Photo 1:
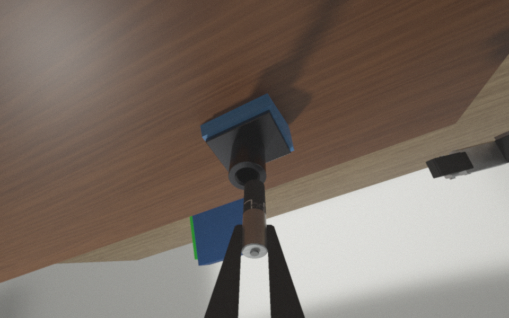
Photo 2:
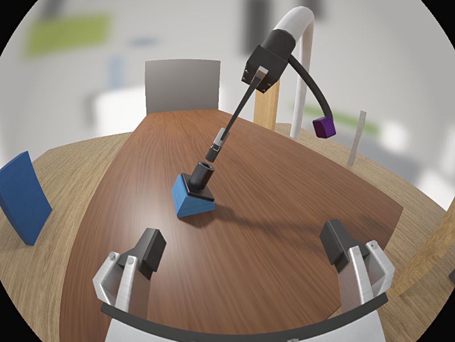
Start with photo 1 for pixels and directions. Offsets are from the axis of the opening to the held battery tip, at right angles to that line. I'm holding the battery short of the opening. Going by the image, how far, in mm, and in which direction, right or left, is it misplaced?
5 mm, right

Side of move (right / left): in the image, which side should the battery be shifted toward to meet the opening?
Left
